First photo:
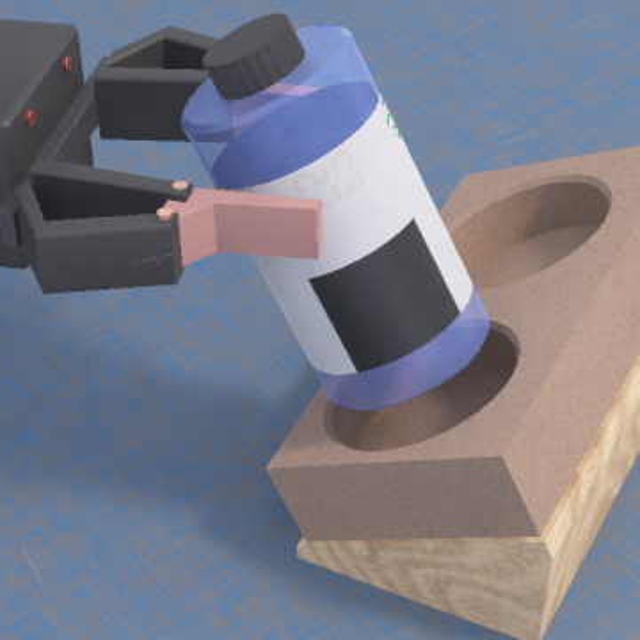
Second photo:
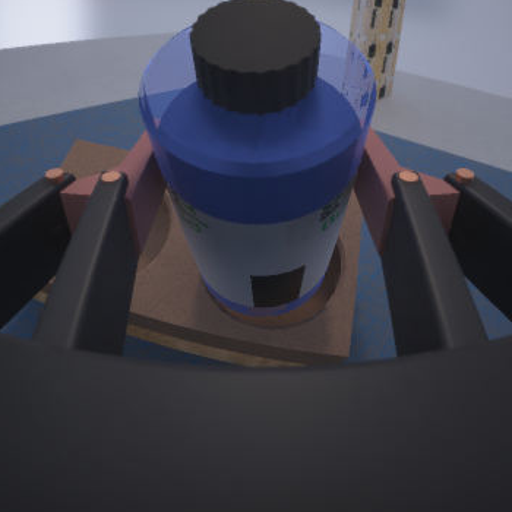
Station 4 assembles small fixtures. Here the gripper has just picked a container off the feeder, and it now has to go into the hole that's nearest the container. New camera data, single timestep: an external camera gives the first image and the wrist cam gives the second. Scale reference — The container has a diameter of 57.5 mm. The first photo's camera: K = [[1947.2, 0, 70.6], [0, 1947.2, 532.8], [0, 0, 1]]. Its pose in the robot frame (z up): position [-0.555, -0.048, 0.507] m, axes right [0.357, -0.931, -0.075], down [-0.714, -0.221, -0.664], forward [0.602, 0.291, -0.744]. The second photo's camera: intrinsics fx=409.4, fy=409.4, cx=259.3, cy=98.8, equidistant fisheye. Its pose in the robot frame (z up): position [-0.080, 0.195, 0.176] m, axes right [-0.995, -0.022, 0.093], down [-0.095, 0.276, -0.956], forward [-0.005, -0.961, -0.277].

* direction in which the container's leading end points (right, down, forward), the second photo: [0.02, 0.71, 0.71]
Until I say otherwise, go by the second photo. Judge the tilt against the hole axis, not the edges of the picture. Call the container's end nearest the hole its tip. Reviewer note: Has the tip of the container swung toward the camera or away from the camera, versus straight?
The tip has swung 2° away from the camera.
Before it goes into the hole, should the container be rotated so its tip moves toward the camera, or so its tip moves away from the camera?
It should be rotated so its tip moves toward the camera.
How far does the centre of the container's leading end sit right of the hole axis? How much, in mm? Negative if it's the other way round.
-4.5
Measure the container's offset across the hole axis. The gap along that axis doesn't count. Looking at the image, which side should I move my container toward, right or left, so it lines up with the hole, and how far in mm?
Right, 4.5 mm
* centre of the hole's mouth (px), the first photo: (419, 383)
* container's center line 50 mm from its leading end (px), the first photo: (345, 234)
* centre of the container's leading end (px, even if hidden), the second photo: (263, 256)
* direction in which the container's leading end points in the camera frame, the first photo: [0.48, 0.75, 0.45]
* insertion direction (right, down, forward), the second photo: [0.00, 0.73, 0.69]
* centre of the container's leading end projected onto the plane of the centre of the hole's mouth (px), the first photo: (417, 376)
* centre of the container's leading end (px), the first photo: (409, 359)
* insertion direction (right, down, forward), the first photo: [0.47, 0.74, 0.48]
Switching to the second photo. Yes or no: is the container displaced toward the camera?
Yes
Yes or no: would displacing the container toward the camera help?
No
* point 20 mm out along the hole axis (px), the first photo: (396, 335)
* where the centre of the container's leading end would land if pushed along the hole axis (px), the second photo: (263, 263)
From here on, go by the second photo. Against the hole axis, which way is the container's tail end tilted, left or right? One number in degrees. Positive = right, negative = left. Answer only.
-1
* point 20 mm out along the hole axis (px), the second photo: (274, 240)
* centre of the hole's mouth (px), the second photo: (272, 259)
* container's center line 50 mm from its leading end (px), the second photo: (261, 201)
